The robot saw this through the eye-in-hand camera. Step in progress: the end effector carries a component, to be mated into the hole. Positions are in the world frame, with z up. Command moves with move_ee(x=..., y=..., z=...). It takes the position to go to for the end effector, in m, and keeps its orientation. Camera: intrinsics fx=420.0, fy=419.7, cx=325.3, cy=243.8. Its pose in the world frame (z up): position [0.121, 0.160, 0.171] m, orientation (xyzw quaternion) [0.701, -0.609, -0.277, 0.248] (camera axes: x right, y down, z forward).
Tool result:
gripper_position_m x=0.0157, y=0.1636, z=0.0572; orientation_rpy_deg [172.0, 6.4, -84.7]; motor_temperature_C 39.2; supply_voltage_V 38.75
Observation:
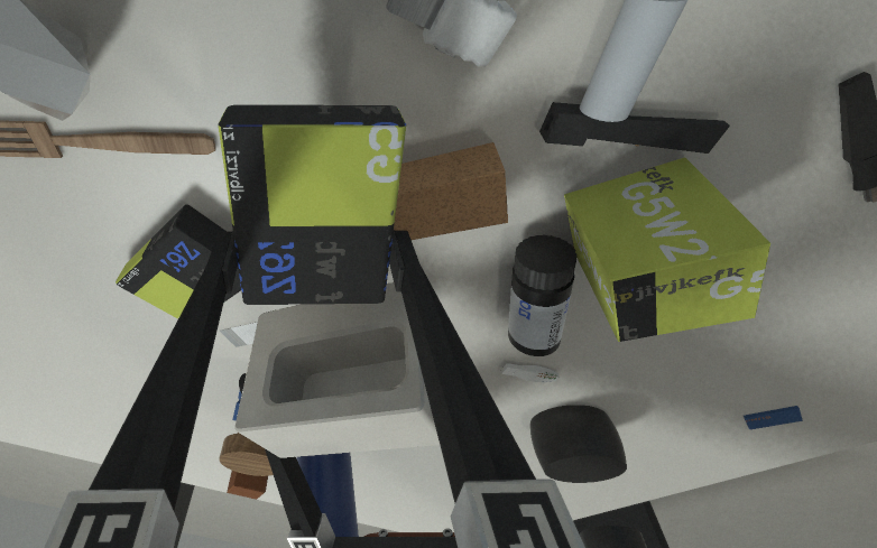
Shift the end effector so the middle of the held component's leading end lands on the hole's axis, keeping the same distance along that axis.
move_ee(x=0.0124, y=0.1669, z=0.0749)
